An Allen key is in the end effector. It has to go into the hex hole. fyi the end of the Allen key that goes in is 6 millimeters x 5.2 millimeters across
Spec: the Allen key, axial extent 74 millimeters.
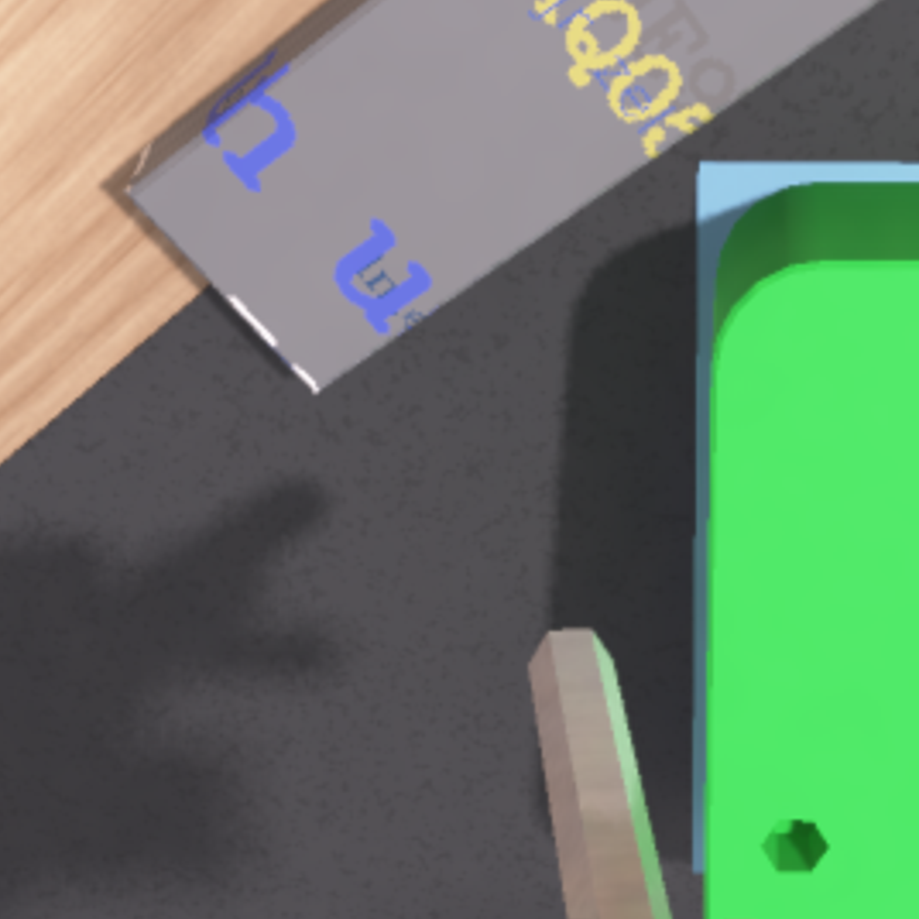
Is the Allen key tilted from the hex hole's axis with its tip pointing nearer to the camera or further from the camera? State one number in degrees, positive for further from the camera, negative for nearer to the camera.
-0.6
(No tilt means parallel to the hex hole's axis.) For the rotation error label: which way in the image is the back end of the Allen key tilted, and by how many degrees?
Right, 8.7°
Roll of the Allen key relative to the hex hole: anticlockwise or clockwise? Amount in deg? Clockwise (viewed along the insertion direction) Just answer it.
clockwise, 0.1°
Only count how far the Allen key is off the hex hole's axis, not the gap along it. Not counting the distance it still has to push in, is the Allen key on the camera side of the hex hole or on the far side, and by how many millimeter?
On the camera side, 31.9 mm.
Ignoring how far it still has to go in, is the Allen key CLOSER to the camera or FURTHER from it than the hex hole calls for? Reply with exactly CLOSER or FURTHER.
CLOSER
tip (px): [570, 661]
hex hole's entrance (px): [795, 846]
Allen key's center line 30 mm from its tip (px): [611, 878]
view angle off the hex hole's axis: 29.7°
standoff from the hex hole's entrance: 30.8 mm
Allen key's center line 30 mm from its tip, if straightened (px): [535, 873]
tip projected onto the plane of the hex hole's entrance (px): [595, 504]
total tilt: 8.7°
